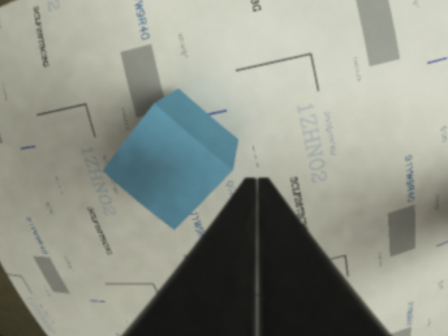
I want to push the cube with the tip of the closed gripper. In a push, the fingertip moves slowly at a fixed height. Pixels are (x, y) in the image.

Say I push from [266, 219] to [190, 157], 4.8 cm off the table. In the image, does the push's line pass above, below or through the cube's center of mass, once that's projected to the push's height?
Above it

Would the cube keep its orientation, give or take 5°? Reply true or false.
false
